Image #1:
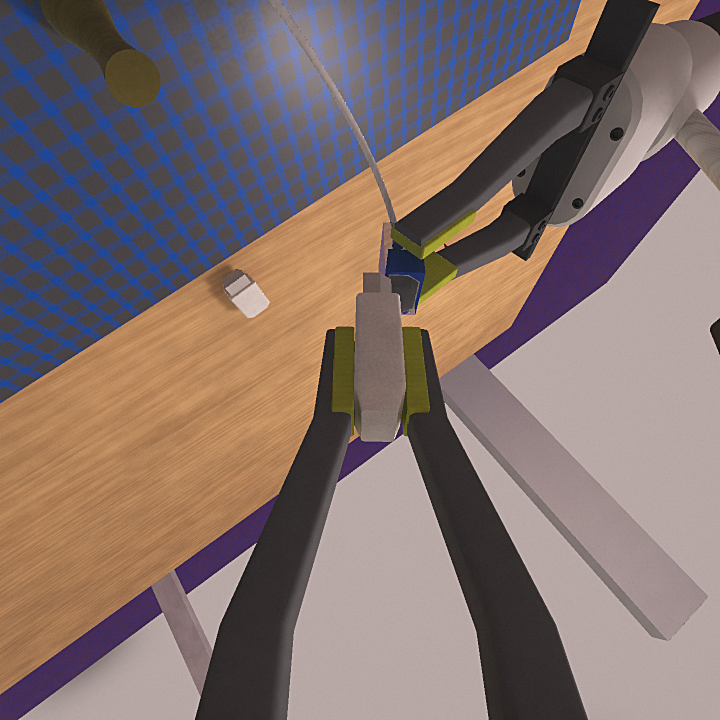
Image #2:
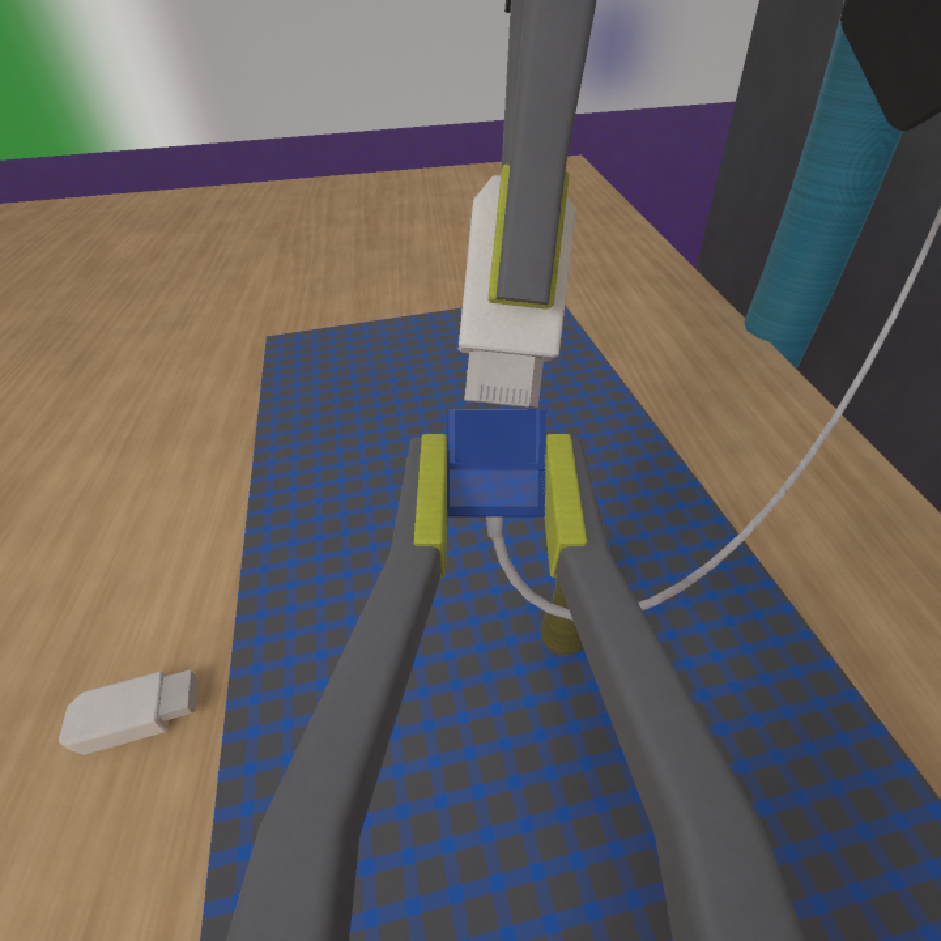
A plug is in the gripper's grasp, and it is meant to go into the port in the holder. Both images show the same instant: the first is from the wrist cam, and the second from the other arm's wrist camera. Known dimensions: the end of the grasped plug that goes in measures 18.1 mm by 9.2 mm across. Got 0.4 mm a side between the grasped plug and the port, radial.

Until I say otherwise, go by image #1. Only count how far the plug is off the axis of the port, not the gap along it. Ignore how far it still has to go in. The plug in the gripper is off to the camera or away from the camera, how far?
To the camera, 3.0 mm.
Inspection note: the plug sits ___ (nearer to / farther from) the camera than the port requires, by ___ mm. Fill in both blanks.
Nearer to, 3.0 mm
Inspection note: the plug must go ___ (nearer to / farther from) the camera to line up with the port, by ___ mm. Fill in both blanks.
Farther from, 3.0 mm
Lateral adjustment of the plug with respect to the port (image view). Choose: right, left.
Right
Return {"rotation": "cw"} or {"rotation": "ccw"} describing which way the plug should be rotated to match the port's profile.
{"rotation": "cw"}
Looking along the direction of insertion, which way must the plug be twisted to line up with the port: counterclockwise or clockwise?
clockwise
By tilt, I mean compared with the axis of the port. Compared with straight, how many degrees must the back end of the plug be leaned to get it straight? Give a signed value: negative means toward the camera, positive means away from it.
+6°
